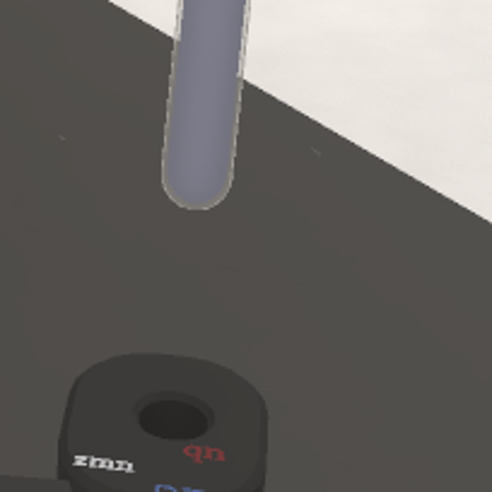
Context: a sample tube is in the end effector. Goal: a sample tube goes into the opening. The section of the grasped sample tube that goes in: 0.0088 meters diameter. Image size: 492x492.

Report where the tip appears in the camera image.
[193, 208]
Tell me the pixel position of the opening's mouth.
[173, 415]
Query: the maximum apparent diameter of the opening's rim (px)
70 px
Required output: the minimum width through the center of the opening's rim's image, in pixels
40 px
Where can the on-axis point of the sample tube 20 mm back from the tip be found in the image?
[209, 52]
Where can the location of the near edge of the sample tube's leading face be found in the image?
[192, 212]
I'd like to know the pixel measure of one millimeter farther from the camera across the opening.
4.4
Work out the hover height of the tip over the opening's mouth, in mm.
32.7 mm
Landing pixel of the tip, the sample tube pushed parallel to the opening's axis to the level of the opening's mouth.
[177, 425]
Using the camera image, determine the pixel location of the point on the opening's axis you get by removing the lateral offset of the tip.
[188, 199]
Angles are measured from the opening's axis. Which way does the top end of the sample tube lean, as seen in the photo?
Right
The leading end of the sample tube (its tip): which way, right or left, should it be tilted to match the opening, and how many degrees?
Right, 1.7°
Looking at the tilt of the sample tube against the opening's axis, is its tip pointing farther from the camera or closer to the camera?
Closer
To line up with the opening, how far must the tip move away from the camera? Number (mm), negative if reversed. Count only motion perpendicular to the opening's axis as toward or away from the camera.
+2.3
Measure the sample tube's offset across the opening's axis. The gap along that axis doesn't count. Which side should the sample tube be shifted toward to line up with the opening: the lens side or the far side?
the far side
